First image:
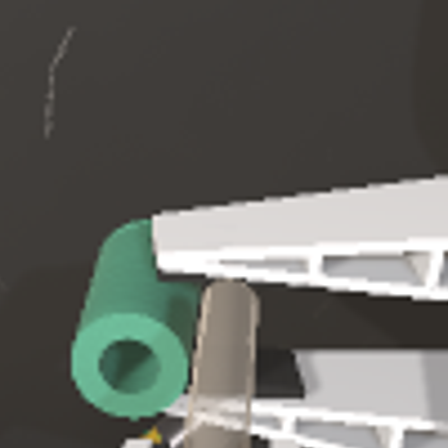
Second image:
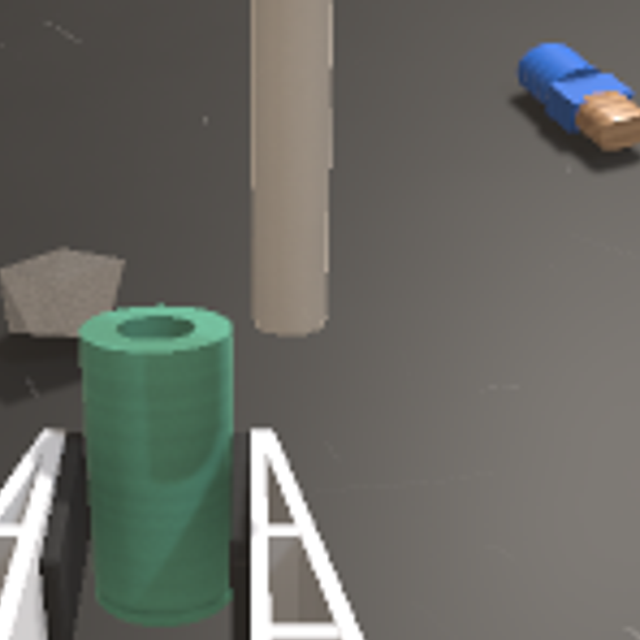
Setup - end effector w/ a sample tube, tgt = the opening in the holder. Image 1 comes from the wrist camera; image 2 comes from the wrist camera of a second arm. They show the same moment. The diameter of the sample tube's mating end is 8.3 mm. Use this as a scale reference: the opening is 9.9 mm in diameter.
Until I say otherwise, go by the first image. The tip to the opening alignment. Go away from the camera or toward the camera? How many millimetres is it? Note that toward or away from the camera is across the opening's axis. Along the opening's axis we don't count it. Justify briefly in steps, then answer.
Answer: The first image: tip at (230, 301), opening at (129, 366)
The second image: tip at (289, 324), opening at (155, 327)
Let g be the gap along the axis, d the offset away from the first image's camera, and s the offset to the right in the first image
s ≈ 13.8 mm
In the first image it looks -12.9 mm out along the axis: 0.49 g + 0.87 d - 0.05 s = -12.9
In the second image it looks -0.1 mm out along the axis: 0.95 g + 0.04 d - 0.3 s = -0.1
Solving: g = 5.0 mm, d = -16.8 mm
Answer: 16.8 mm away
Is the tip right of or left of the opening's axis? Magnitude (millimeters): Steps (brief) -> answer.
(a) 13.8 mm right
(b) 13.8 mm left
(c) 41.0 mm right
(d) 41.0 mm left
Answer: Tip at (230, 301), opening at (129, 366)
Gap along the axis ≈ 4.9 mm
Pushed straight in, it lands at (232, 287)
Its miss has a component of 88.4 px right
Scale that way ≈ 6.42 px/mm
Offset = 88.4 / 6.42 = 13.8 mm
Answer: a
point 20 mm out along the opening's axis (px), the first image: (115, 431)
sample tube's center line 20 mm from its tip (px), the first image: (224, 364)
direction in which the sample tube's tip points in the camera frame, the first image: [0.02, -0.60, 0.80]
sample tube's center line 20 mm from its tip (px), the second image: (291, 140)
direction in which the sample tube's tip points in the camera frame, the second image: [0.01, 0.90, 0.44]
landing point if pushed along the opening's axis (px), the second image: (289, 366)
